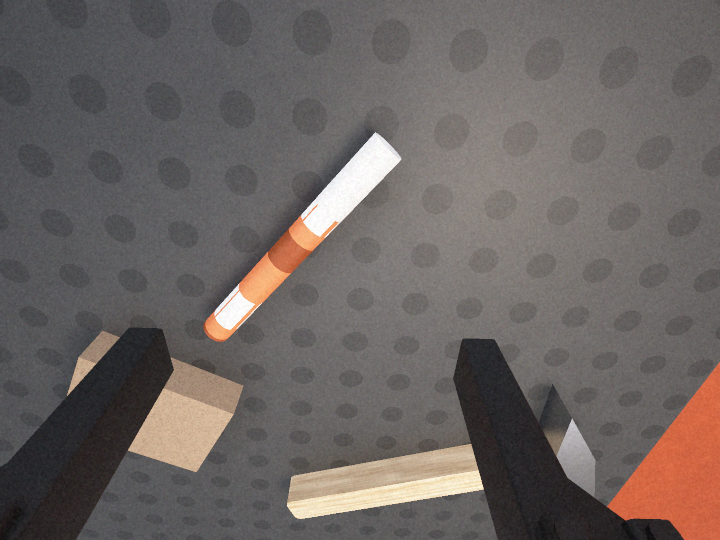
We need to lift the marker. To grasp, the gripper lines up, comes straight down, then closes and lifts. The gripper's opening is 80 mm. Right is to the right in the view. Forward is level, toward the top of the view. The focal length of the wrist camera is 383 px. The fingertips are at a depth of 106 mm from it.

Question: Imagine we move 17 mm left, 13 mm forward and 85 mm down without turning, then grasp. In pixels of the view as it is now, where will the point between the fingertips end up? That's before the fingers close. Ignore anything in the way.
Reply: (293, 201)

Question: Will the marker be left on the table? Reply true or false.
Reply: true
